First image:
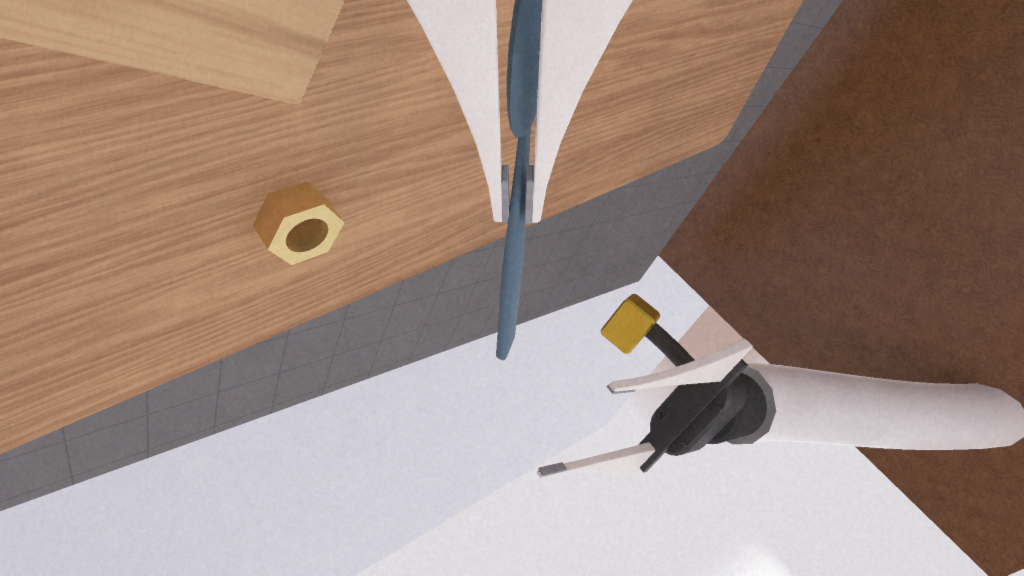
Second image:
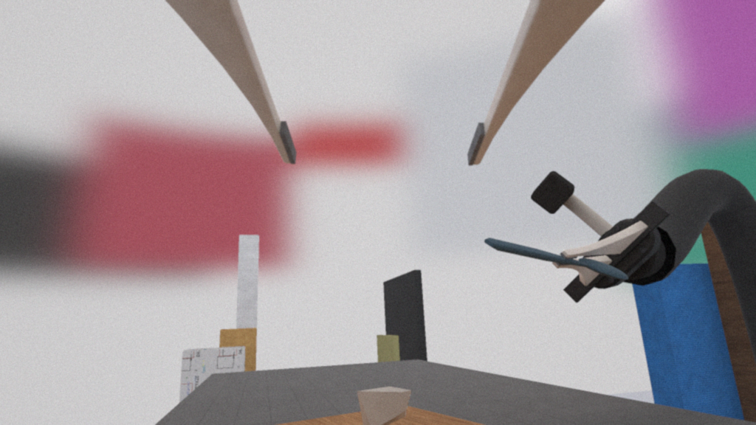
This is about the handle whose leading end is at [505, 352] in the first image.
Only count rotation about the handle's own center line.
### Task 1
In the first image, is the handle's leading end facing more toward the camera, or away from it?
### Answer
Away
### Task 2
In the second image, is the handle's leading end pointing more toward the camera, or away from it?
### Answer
Toward
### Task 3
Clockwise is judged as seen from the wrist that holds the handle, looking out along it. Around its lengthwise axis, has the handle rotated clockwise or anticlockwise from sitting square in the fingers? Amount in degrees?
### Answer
Clockwise, 17°
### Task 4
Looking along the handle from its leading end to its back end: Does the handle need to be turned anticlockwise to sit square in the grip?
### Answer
No
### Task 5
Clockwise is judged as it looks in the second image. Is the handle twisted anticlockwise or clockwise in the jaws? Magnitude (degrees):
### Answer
Anticlockwise, 17°
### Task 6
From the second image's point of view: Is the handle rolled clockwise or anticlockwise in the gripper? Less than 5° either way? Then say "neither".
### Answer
Anticlockwise
